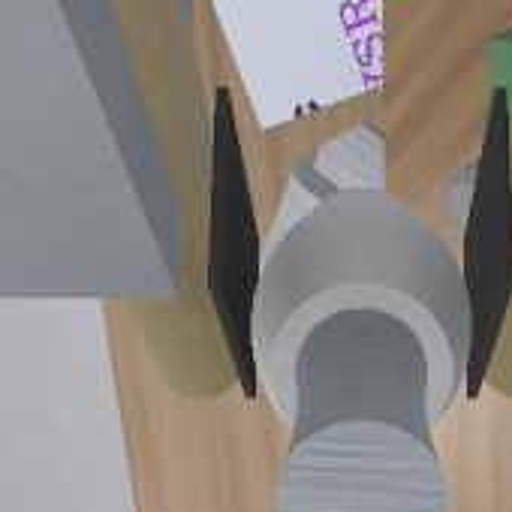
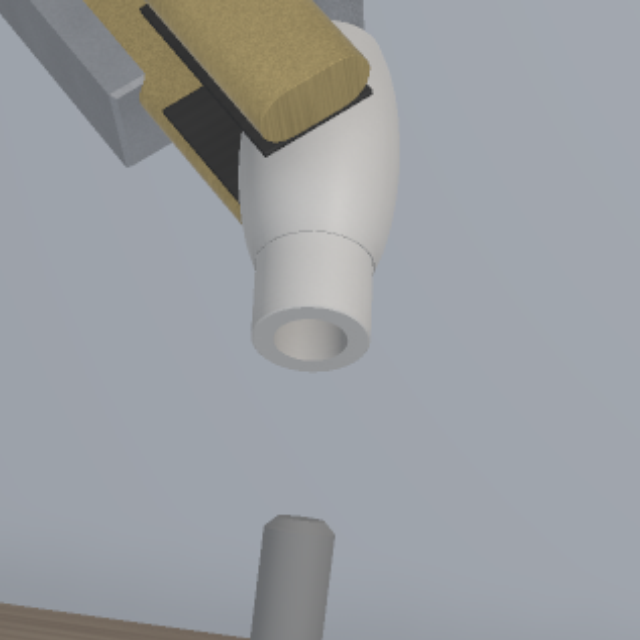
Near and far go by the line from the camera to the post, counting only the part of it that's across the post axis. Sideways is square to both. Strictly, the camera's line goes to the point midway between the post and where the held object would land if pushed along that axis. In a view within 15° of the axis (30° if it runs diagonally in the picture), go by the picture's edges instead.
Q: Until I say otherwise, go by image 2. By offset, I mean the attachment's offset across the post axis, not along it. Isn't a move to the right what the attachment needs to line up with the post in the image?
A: Yes
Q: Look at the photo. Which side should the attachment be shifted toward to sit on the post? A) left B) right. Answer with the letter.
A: B
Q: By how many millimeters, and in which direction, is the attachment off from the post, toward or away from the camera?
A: 1 mm toward the camera
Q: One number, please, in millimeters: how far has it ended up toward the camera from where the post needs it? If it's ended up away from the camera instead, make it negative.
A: +1 mm
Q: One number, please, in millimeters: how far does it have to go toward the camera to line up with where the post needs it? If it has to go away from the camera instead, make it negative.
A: -1 mm
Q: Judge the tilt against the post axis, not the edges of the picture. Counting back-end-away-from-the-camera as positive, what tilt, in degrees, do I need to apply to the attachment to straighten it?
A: -36 degrees
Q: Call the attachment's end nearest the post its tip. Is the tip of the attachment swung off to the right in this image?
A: Yes.
